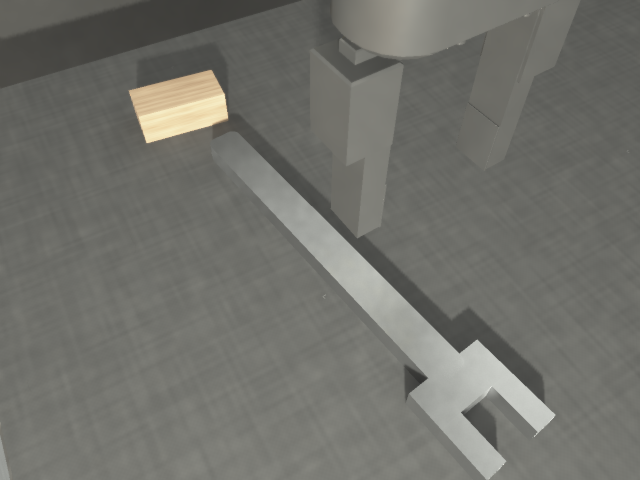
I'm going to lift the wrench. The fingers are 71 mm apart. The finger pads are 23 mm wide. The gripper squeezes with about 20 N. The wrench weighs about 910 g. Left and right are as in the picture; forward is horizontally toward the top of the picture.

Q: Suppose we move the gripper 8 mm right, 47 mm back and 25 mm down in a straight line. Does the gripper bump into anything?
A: No.
